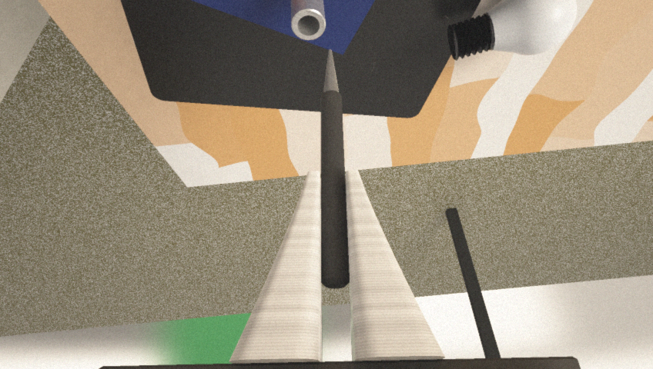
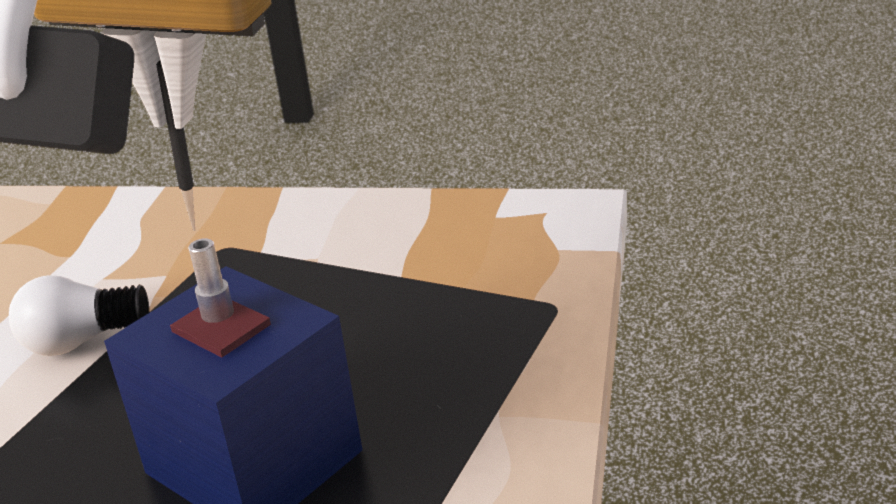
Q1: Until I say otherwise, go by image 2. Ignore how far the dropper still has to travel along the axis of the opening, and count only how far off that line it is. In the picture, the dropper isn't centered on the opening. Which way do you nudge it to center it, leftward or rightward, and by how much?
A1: Rightward, 1.4 mm
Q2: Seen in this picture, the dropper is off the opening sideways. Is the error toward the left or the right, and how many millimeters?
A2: Toward the left, 1.4 mm
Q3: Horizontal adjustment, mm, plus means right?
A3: 1.4 mm
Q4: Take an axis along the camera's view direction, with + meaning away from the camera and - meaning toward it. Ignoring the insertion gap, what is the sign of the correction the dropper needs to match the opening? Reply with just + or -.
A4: -
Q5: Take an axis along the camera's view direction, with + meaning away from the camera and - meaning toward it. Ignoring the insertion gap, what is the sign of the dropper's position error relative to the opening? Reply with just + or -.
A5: +
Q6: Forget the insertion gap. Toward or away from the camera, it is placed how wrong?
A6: Too far away from the camera
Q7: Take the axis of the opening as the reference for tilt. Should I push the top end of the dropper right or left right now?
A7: Left
